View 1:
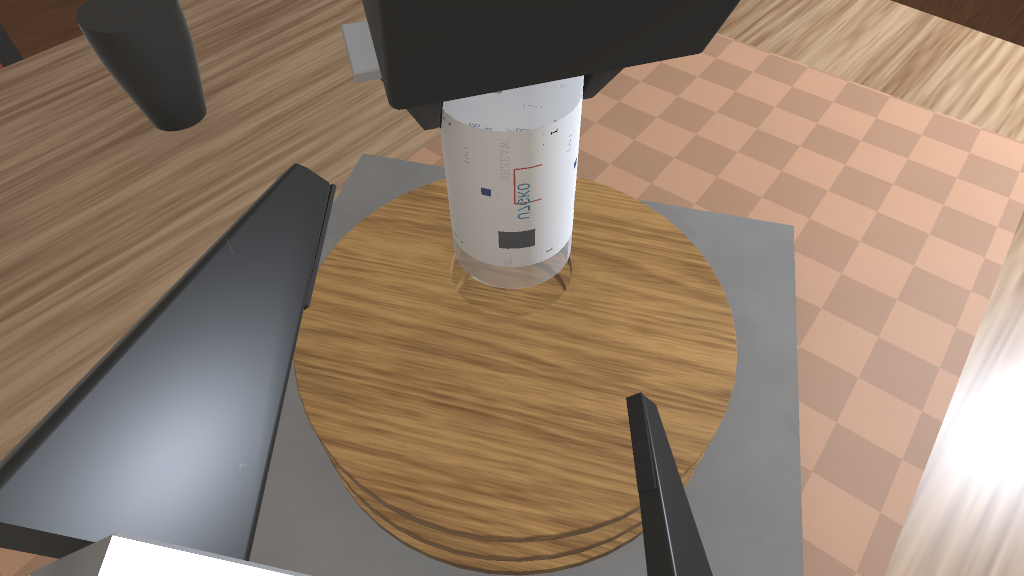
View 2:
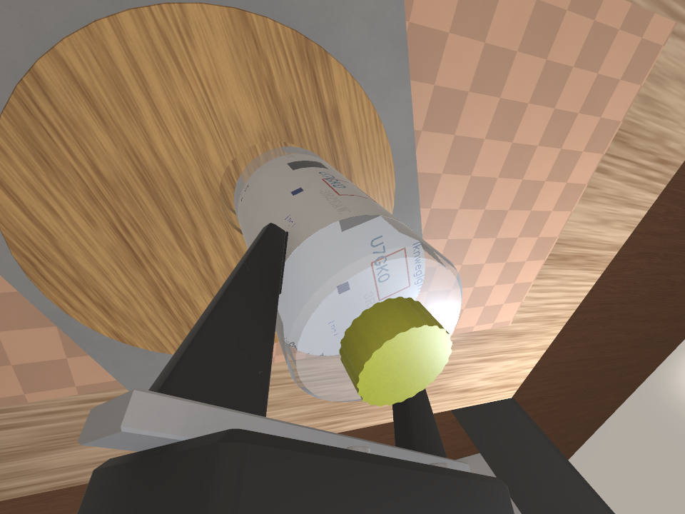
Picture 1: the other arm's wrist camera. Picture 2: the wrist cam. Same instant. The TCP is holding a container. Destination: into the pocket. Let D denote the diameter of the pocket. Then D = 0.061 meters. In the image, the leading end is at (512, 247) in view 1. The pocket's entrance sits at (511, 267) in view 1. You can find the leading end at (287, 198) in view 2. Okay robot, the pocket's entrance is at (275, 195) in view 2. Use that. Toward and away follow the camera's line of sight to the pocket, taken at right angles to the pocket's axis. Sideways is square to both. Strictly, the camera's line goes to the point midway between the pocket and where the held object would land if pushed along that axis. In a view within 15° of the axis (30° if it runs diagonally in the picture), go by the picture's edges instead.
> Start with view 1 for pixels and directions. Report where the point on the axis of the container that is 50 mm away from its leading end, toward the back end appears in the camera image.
(511, 167)
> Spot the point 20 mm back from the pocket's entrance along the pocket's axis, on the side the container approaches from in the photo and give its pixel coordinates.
(511, 240)
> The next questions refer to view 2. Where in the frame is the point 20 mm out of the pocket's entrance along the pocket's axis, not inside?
(283, 210)
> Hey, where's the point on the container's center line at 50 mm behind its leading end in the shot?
(316, 240)
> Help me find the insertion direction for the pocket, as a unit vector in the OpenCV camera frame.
[-0.35, -0.52, 0.78]
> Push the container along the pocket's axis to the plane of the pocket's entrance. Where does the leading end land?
(283, 192)
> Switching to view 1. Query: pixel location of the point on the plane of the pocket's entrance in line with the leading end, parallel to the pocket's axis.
(512, 259)
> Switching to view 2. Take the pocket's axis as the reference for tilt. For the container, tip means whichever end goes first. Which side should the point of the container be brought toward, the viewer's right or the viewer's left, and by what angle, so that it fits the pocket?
The viewer's right, 2°
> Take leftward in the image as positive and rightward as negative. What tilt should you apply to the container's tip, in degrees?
-2°
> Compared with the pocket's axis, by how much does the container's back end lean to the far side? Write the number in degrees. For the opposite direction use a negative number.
-1
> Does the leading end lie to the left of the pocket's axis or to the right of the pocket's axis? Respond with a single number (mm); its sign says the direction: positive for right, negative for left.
4.9
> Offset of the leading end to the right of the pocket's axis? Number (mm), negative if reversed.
4.9
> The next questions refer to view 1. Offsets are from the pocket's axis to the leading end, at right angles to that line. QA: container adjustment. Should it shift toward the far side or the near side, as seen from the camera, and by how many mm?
Near side, 4.9 mm
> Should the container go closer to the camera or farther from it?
Closer
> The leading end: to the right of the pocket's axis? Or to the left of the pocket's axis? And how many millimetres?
Right, 0.8 mm
